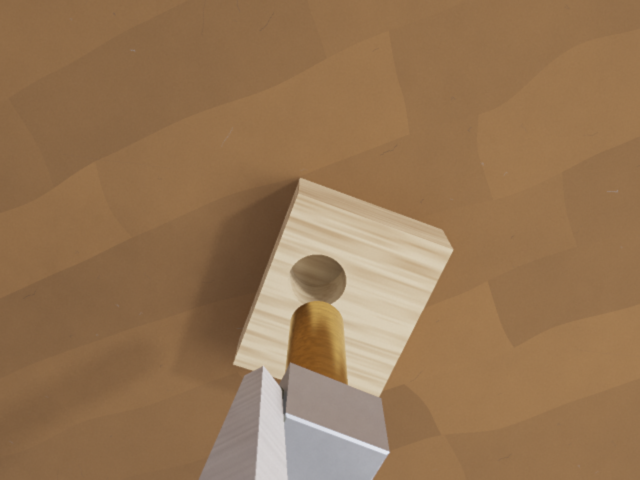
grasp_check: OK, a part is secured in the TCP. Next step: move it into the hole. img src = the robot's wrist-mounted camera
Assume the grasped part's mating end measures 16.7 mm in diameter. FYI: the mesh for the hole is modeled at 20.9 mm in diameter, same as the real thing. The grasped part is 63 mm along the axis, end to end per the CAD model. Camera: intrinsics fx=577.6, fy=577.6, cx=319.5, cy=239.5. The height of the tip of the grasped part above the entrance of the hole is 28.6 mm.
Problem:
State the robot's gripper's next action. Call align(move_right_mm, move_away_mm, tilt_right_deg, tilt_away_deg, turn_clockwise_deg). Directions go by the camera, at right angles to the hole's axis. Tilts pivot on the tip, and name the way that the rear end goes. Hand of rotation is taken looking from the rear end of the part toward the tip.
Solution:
align(-0.1, -1.2, 0, 1, 0)
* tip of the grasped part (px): x=316, y=325
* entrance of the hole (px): x=317, y=281
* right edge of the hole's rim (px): x=346, y=281
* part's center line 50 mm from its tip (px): x=315, y=433
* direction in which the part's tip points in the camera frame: [0.00, -0.36, 0.93]
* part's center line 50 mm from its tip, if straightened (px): x=315, y=435
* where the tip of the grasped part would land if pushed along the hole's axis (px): x=317, y=284
